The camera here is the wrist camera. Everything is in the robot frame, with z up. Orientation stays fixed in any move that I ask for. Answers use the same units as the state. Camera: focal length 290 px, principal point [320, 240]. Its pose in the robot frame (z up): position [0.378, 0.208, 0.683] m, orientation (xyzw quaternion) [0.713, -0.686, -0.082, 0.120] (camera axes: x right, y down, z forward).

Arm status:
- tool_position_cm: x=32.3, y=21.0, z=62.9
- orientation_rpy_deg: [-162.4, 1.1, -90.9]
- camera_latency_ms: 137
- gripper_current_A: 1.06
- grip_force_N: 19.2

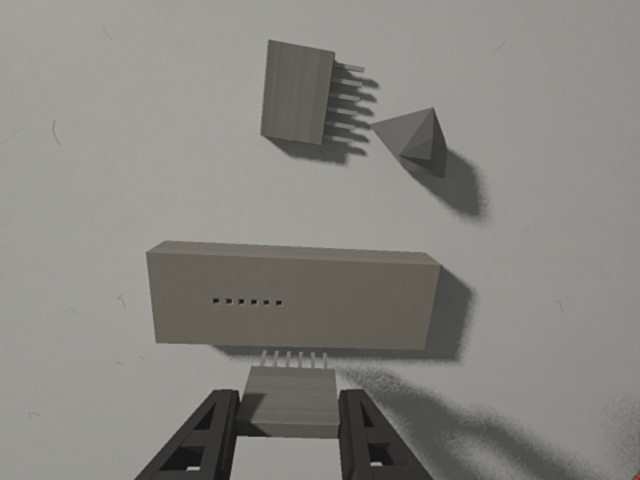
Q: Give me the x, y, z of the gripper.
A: x=32.3, y=21.0, z=62.9
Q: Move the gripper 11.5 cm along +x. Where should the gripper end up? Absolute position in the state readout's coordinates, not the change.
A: x=43.8, y=21.0, z=62.9
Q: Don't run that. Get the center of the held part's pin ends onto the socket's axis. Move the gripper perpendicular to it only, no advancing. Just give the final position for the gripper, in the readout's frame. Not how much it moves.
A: x=33.8, y=22.4, z=62.9
